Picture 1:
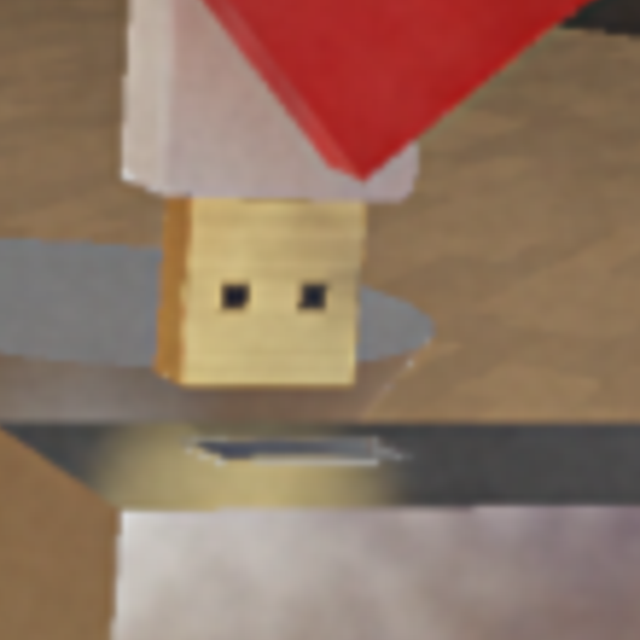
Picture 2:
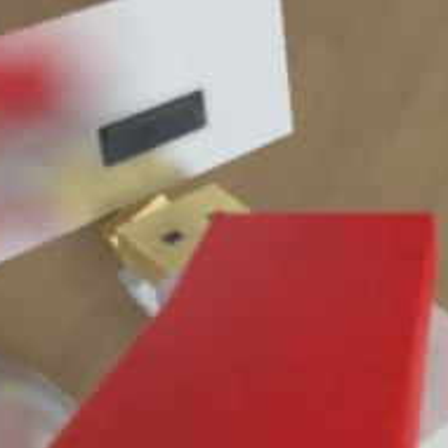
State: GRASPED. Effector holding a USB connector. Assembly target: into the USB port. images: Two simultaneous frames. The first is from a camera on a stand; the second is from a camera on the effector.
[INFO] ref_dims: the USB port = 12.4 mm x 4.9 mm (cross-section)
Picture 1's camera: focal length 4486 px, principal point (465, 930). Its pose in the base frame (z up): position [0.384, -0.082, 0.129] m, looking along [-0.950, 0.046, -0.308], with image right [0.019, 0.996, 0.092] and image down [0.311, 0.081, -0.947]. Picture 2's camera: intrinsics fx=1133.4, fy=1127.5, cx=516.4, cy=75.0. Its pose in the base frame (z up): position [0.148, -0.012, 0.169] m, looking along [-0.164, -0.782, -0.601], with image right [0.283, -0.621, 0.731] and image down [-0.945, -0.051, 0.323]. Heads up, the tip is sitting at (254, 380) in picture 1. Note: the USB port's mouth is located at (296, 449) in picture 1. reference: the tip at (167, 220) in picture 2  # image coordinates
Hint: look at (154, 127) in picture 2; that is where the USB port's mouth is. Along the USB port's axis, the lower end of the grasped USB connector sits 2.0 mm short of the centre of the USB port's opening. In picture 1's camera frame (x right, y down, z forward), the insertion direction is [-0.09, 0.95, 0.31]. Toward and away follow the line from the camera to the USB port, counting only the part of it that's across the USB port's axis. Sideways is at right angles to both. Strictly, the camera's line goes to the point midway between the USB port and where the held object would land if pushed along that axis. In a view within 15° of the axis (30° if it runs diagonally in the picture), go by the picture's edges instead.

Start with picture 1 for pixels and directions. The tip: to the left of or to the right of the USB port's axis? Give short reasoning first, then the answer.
Tip at (254, 380), USB port at (296, 449)
Gap along the axis ≈ 2.0 mm
Pushed straight in, it lands at (251, 412)
Its miss has a component of 47.4 px to the left
Scale that way ≈ 16.03 px/mm
Offset = 47.4 / 16.03 = 3.0 mm
Answer: Left
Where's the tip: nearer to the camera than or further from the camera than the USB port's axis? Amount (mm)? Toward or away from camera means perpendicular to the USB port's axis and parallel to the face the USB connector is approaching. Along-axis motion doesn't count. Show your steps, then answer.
Picture 1: tip at (254, 380), USB port at (296, 449)
Picture 2: tip at (167, 220), USB port at (154, 127)
Let g be the gap along the axis, d the offset away from picture 1's camera, and s the offset to the right in picture 1
s ≈ -3.0 mm
In picture 1 it looks 4.1 mm out along the axis: 0.98 g + 0.21 d = 4.1
In picture 2 it looks 7.5 mm across the axis (down is positive): 0.89 d + 0.46 s = 7.5
Solving: g = 2.0 mm, d = 10.0 mm
Answer: 10.0 mm further
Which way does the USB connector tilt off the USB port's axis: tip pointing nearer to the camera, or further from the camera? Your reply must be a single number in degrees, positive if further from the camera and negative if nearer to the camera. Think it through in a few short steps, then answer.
If it were straight, the USB connector would be seen about 79° from end-on
It's seen about 81° from end-on
Its tail end leans 81 - 79 = 2° further from the camera, so its tip points nearer to the camera
Answer: -2
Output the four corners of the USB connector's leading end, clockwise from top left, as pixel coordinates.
(152, 373), (326, 374), (354, 387), (178, 386)
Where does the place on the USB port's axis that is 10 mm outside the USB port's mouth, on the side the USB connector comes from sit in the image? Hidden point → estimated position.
(309, 288)
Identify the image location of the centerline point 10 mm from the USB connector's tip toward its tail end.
(264, 222)
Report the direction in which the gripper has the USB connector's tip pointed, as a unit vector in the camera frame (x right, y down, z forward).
[-0.08, 0.96, 0.28]
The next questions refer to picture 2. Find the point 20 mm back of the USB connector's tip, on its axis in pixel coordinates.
(280, 308)
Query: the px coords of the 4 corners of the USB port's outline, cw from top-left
(96, 128), (202, 87), (208, 126), (104, 169)
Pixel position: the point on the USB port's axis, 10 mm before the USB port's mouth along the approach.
(208, 162)
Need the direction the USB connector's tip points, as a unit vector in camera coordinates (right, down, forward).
[-0.73, -0.35, 0.59]
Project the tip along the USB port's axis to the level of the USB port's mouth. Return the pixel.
(157, 213)
